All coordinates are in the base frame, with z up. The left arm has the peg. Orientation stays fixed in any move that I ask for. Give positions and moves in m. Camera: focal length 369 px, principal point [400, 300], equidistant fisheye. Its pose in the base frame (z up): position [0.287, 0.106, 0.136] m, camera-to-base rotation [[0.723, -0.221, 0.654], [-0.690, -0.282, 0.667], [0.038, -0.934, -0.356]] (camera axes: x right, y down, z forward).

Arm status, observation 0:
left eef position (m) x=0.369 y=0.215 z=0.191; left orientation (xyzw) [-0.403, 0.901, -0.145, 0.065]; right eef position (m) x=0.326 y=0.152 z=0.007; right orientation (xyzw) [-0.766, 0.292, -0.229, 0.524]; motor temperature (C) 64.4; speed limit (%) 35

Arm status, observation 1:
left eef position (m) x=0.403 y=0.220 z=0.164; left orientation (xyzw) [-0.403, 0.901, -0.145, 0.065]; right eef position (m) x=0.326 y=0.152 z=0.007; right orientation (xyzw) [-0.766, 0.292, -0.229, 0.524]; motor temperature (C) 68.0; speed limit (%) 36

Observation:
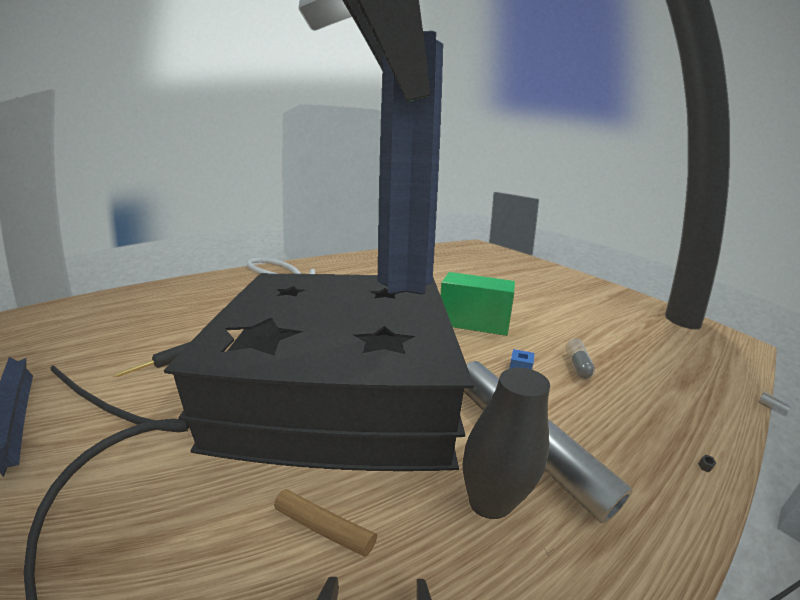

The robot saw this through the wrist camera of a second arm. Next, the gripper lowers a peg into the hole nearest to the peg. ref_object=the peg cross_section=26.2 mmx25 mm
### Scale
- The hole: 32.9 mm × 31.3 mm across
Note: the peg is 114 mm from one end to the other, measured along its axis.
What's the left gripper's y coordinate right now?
0.220 m
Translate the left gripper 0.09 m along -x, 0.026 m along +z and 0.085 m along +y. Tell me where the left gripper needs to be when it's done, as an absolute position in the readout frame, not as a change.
x=0.313 y=0.305 z=0.190
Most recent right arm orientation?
[-0.766, 0.292, -0.229, 0.524]
